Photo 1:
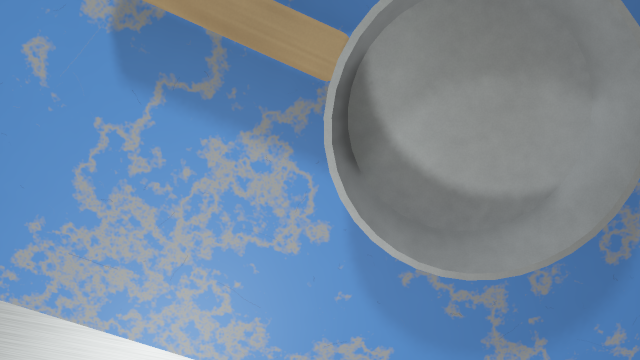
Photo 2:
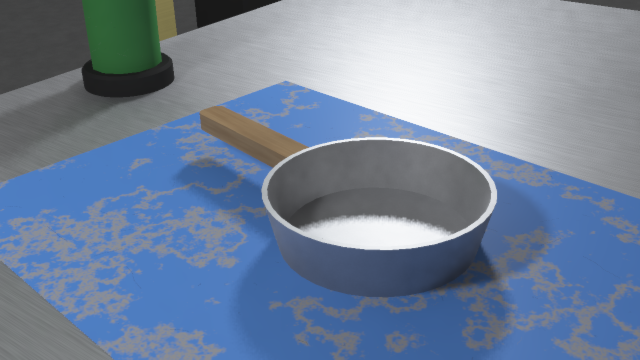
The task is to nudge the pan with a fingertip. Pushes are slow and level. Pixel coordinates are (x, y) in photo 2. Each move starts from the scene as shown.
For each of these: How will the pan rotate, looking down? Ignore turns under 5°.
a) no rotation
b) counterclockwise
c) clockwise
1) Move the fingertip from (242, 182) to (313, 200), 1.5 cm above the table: a
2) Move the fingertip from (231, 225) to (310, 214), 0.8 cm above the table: c
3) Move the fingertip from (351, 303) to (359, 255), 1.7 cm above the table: a
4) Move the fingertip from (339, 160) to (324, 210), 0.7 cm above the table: b
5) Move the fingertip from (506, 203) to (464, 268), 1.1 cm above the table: c
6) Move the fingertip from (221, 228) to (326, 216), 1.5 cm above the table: a
